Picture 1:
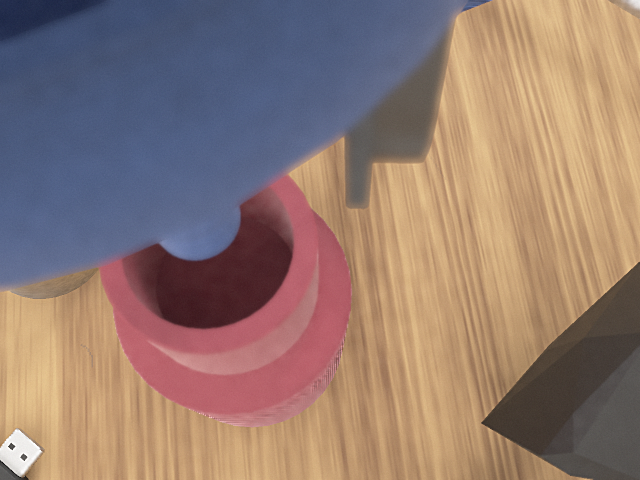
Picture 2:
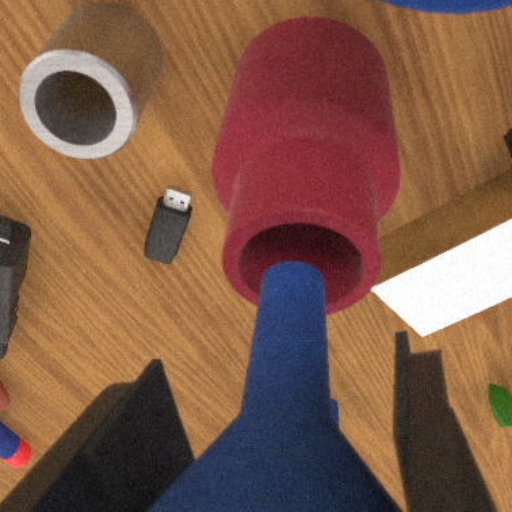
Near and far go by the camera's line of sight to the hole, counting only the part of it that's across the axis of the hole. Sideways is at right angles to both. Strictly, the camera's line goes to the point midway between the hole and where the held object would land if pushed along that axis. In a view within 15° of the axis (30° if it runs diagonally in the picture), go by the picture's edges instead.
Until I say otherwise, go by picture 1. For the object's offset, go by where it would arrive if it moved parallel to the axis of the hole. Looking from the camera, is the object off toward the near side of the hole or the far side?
Far side
